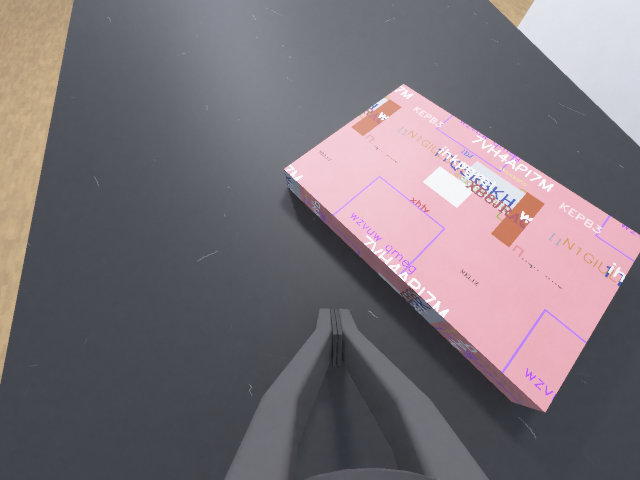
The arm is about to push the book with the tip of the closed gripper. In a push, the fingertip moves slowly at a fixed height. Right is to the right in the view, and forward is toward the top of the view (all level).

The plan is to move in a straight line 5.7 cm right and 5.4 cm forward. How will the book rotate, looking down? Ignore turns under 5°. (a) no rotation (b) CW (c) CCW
a

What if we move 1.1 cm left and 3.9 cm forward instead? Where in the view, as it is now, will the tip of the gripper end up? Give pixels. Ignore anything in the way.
(317, 264)

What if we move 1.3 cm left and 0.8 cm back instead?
(313, 336)

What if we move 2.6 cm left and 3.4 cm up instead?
(287, 317)
